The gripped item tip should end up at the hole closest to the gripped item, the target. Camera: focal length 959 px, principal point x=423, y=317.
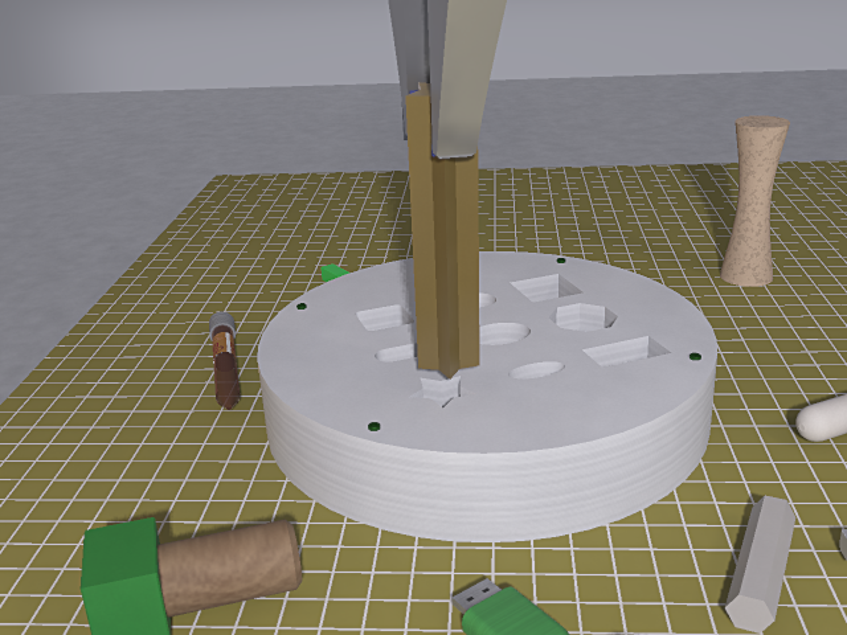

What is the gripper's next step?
Swing the gripped item's back end 6° away from the camera, pivoting on its tip. Shift the gripped item 3 mm left and 4 mm towards the camera. Then guide it straight in.
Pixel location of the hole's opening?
x=441, y=390
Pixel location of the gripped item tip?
x=448, y=361
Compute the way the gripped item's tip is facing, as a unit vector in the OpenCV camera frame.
[0.04, 0.86, 0.51]
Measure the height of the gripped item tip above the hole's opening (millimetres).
10 mm
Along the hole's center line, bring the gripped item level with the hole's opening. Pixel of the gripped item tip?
x=449, y=385
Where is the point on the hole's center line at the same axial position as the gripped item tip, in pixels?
x=440, y=366
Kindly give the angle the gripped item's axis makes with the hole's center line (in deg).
6°
